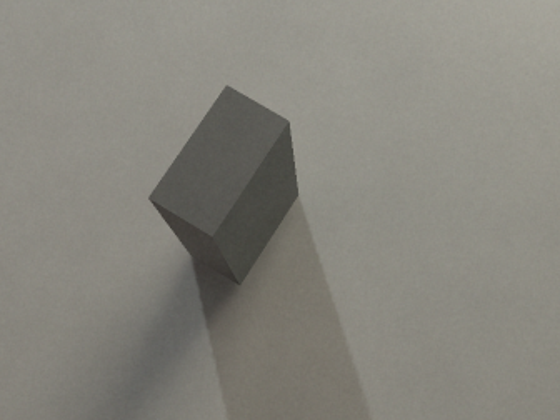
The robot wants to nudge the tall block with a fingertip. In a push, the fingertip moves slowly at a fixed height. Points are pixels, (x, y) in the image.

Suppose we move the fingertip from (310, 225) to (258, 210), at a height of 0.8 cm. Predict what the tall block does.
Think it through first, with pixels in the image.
In the image, it goes mostly left.
The center of mass is at (234, 196). Projected to the push's height, it's at (243, 221).
The push's line passes above the center of mass.
Pushing left, above the center of mass, turns it counterclockwise.
Answer: It slides, and turns counterclockwise by about 35° (seen from above).
